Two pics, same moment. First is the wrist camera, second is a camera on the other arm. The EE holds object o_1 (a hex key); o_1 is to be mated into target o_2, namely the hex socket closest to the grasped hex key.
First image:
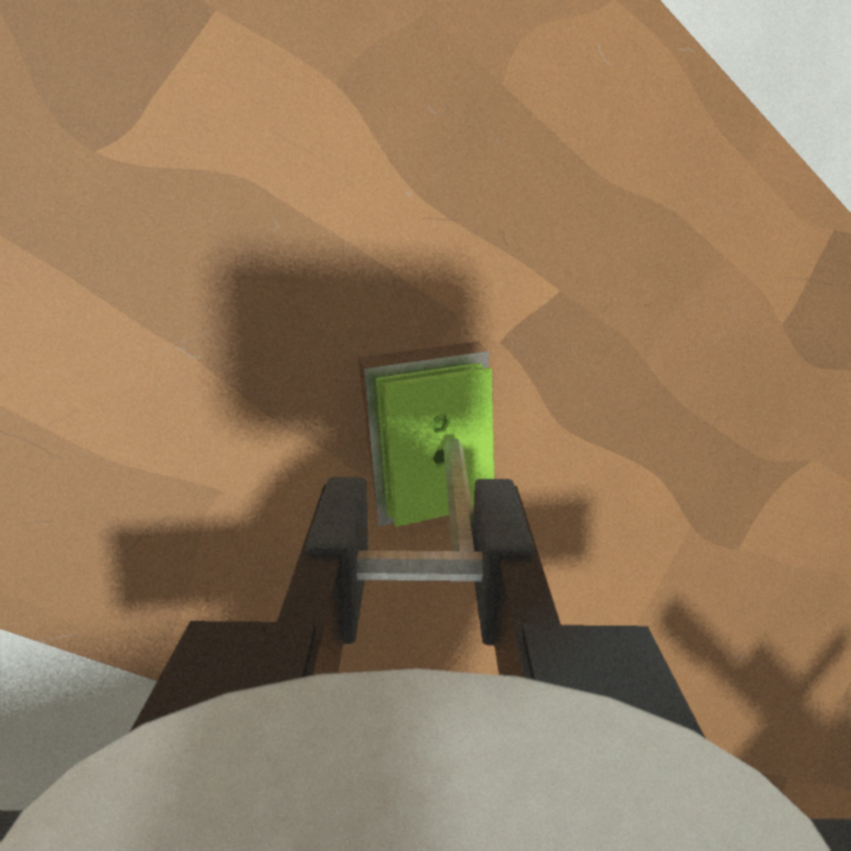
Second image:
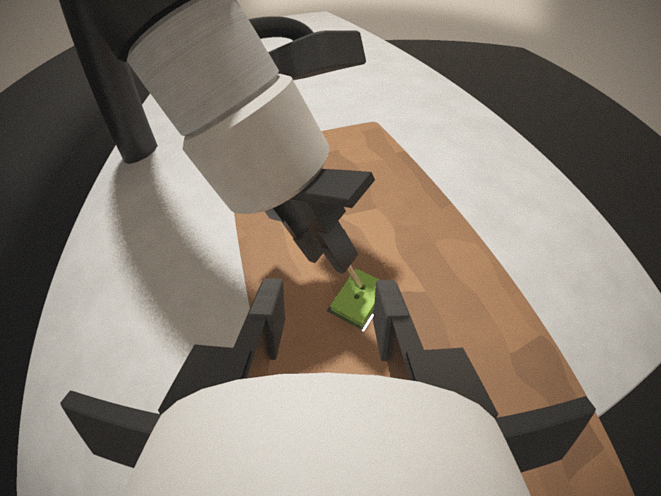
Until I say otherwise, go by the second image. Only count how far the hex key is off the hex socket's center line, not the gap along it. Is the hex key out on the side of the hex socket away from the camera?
No
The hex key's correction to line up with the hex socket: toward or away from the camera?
Away
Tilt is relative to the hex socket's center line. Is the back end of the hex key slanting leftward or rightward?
It slants leftward.
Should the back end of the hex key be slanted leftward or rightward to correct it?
It should be slanted rightward.
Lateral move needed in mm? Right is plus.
2 mm
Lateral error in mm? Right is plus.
-2 mm
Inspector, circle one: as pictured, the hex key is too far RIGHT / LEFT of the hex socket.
Left
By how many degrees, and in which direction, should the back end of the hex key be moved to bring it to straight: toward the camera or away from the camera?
11°, toward the camera
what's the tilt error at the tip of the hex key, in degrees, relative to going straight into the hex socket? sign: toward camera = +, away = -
+11°
